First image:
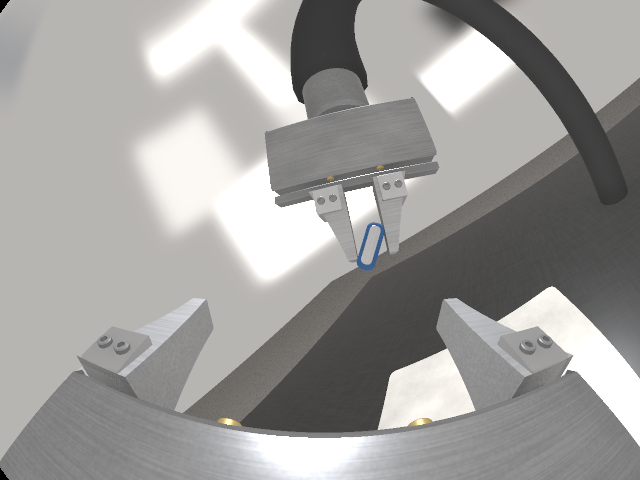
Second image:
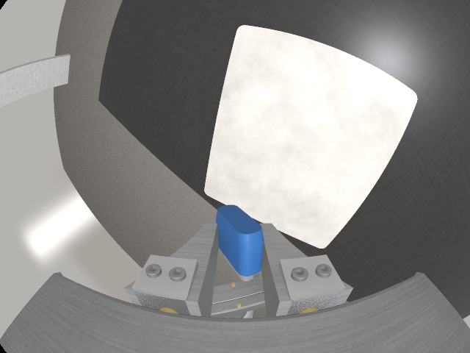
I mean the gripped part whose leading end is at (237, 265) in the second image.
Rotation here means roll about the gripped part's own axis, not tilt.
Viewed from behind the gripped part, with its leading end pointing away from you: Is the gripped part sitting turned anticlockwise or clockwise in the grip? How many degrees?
Anticlockwise, 28°
